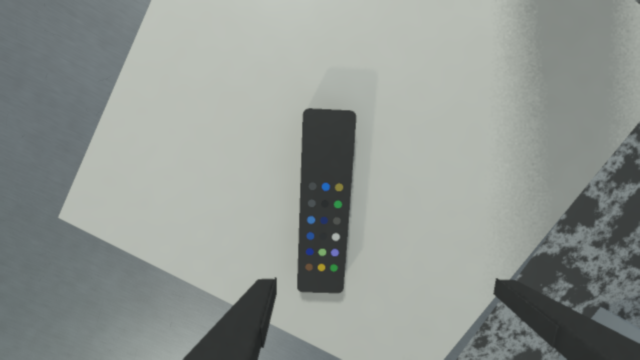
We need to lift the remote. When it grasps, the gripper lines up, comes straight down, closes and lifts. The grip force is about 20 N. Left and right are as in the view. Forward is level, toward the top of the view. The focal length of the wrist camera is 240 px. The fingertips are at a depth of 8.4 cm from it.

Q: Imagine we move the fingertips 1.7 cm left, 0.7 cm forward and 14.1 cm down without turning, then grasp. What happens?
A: It's held firmly, and lifts cleanly.

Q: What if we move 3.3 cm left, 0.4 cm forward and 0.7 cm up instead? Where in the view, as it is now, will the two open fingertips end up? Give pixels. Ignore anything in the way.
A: (169, 287) and (411, 288)

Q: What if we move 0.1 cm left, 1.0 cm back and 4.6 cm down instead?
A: (288, 249) and (428, 250)

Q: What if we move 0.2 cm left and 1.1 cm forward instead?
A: (270, 257) and (492, 258)

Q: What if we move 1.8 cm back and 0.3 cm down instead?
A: (279, 323) and (481, 323)

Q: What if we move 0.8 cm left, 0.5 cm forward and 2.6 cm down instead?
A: (267, 239) and (436, 240)

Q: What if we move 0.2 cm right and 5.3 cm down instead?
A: (296, 227) and (431, 228)

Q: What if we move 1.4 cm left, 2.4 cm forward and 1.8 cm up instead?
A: (207, 246) and (502, 248)

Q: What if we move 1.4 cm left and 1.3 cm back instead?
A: (239, 319) and (451, 319)
